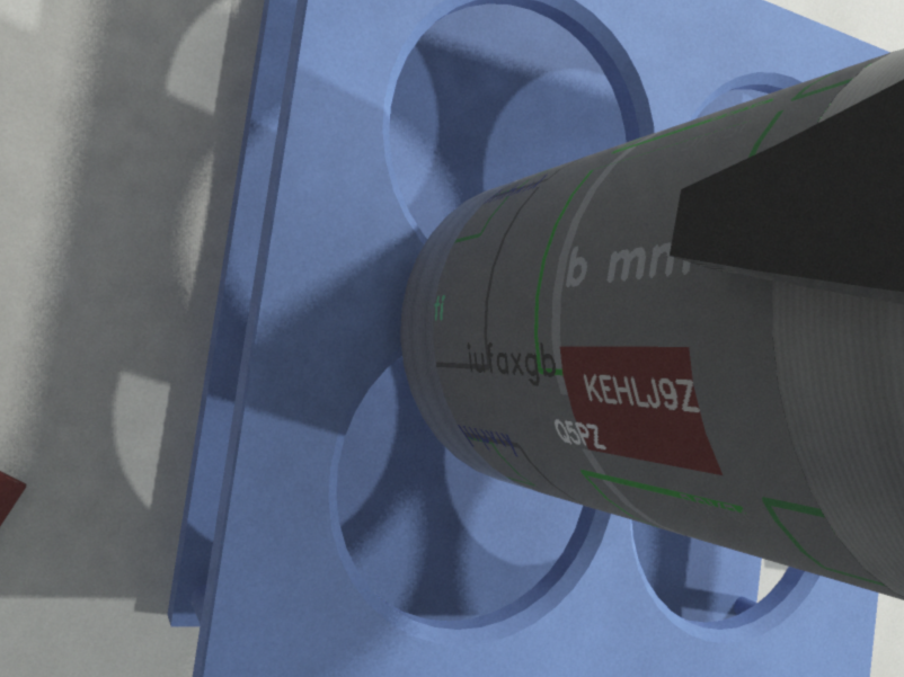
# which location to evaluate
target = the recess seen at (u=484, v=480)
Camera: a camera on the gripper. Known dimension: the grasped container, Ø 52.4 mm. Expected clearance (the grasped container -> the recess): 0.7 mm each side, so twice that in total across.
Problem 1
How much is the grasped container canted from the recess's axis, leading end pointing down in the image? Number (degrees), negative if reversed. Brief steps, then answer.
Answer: Leading end at [528, 332]
50 mm back along its center line: [775, 327]
If it were straight, that would be at [764, 345]
The difference has a component of 20.9 px up in the image
At about 8.41 px/mm, that's 20.9 / 8.41 = 2.5 mm
Its tail end leans asin(2.5 / 50) = 3° that way, so its leading end points down in the image
Answer: 3
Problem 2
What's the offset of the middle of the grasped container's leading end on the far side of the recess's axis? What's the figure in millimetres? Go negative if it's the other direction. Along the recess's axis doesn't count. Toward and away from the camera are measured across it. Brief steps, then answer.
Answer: Leading end at [528, 332], recess at [484, 480]
Gap along the axis ≈ 2.9 mm
Pushed straight in, it lands at [519, 332]
Its miss has a component of 4.9 px away from the camera
Scale that way ≈ 4.83 px/mm
Offset = 4.9 / 4.83 = 1.0 mm
Answer: 1.0
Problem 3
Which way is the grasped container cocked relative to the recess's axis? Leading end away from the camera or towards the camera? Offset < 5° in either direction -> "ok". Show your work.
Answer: If it were straight, the grasped container would be seen about 33° from end-on
It's seen about 35° from end-on
Its tail end leans 35 - 33 = 2° away from the camera, so its leading end points towards the camera
Answer: ok
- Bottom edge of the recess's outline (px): [452, 633]
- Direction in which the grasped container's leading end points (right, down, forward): [-0.41, 0.04, 0.91]
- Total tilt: 3°
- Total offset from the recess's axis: 27.2 mm
